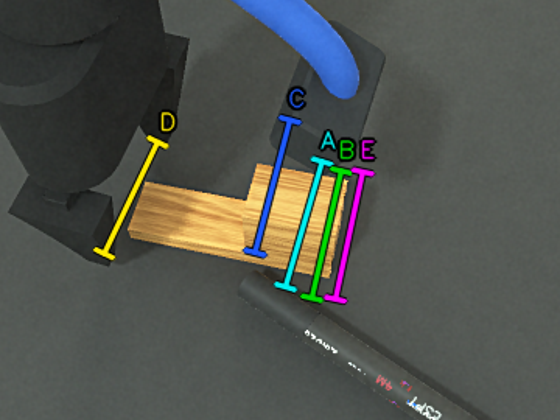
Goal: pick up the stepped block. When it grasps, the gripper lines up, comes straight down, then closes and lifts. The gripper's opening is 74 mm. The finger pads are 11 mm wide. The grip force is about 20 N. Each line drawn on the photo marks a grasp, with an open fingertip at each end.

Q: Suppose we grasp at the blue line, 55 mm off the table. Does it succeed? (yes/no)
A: no
